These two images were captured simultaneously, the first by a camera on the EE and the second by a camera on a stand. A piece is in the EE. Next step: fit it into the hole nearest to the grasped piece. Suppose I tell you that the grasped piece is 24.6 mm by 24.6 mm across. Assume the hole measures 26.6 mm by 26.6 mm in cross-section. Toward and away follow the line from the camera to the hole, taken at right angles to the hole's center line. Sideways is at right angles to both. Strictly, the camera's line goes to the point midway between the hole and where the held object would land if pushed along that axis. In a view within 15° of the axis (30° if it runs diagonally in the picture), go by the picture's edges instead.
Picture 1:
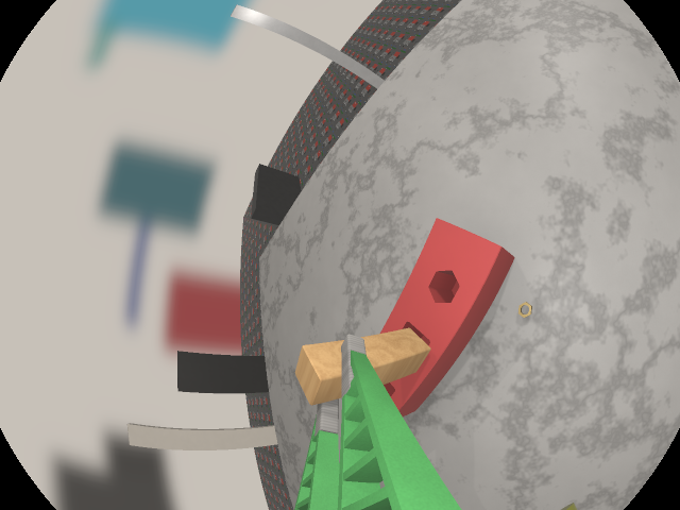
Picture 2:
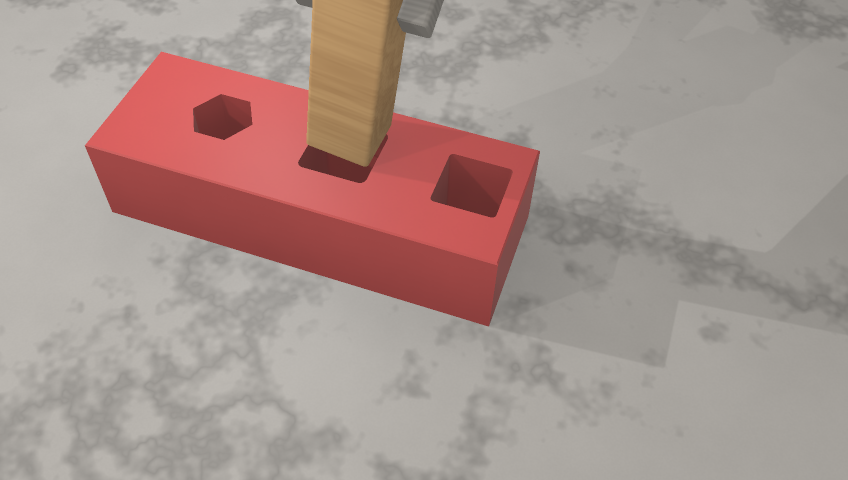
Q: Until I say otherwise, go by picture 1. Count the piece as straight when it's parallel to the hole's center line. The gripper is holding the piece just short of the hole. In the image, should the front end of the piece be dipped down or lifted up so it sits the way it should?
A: down
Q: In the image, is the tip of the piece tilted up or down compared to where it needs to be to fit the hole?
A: up
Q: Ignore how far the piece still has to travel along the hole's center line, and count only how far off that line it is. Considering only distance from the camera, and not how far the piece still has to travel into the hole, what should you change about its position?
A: Move it farther from the camera
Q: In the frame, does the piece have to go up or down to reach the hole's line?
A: It has to go up in the frame.
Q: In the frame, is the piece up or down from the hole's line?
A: It's down from the line in the frame.
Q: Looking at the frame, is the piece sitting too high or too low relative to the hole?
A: Too low
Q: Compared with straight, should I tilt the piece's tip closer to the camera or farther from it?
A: Farther from the camera.
